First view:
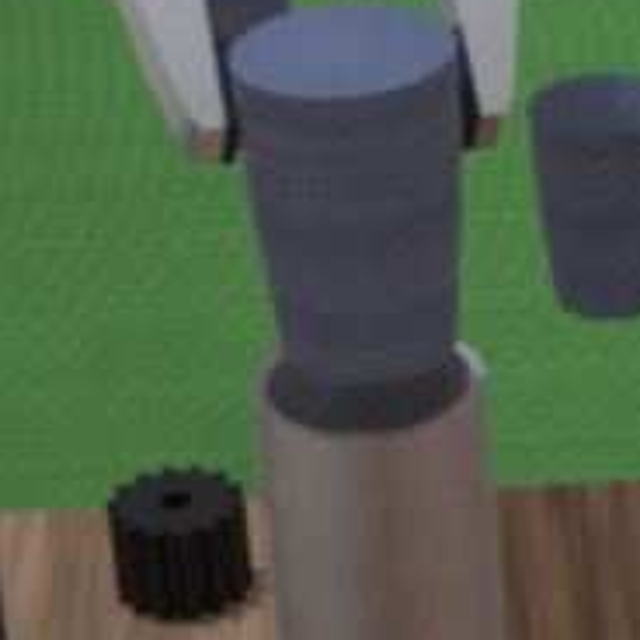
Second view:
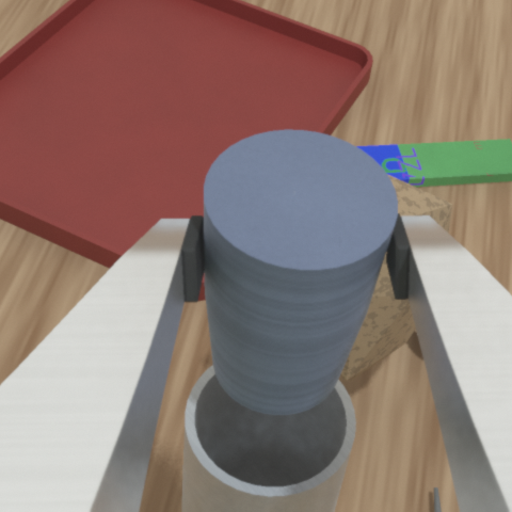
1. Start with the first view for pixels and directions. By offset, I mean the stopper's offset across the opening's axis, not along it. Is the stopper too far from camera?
No

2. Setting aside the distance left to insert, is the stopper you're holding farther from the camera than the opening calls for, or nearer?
Nearer

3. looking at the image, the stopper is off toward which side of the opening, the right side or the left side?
the right side

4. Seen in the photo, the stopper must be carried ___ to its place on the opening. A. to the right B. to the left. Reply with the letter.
B

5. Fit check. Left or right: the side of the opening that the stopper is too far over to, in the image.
Right
